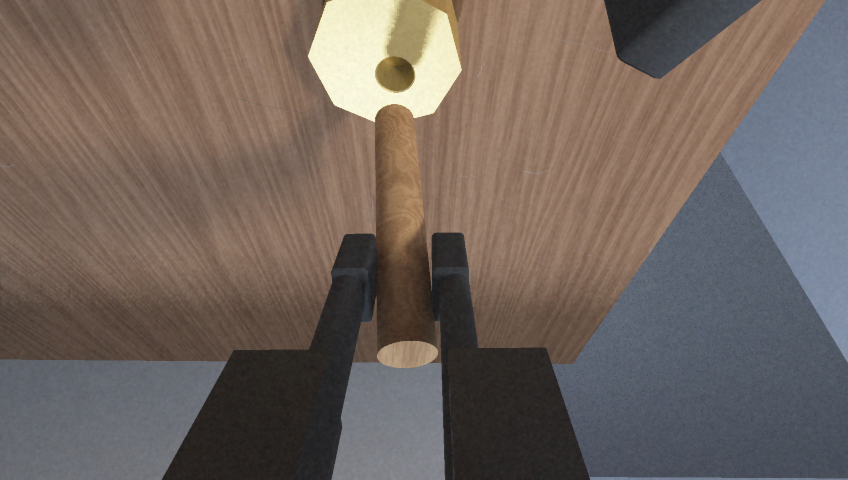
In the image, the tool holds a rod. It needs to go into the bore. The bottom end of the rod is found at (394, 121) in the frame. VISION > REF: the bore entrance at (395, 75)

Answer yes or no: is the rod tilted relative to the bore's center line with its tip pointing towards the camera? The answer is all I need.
no
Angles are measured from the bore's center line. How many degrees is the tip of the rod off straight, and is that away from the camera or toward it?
2°, away from the camera
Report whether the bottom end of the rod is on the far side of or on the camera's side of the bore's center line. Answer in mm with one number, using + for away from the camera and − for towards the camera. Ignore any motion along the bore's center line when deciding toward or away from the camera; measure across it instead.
5.5
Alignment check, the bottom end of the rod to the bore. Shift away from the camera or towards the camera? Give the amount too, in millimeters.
towards, 5.5 mm
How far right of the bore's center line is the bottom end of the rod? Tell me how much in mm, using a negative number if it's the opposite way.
1.0
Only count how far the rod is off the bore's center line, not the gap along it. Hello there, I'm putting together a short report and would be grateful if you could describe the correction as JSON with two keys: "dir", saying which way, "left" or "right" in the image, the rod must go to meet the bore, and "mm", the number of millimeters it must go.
{"dir": "left", "mm": 1.0}
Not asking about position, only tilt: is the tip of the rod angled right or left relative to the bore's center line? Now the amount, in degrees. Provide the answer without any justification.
left, 4°
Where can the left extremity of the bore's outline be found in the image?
(376, 73)
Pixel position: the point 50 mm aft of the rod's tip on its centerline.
(399, 217)
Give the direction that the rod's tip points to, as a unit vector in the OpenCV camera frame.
[-0.08, -0.77, 0.64]
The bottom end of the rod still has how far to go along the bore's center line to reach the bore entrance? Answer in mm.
22.0 mm
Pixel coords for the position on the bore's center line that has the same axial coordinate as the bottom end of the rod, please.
(392, 108)
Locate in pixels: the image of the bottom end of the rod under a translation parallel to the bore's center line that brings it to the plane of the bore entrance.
(396, 87)
